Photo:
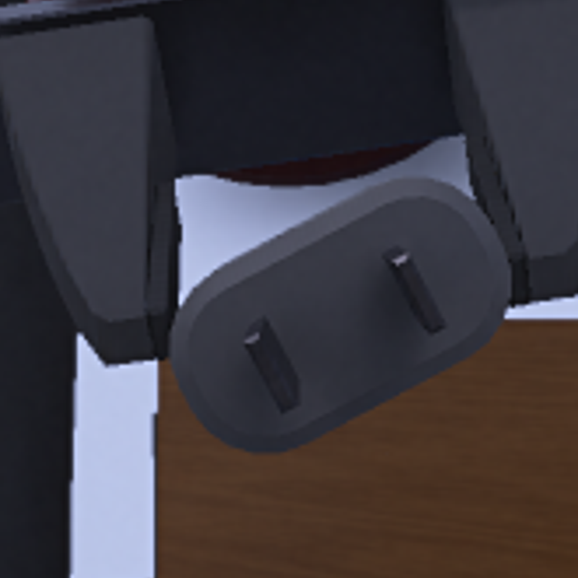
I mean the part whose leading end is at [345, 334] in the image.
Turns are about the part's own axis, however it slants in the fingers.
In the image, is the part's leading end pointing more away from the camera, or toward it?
Toward

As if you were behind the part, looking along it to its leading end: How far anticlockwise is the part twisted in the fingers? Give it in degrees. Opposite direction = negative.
-19

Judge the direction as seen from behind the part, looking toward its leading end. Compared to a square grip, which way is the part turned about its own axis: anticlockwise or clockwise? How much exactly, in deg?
19° clockwise
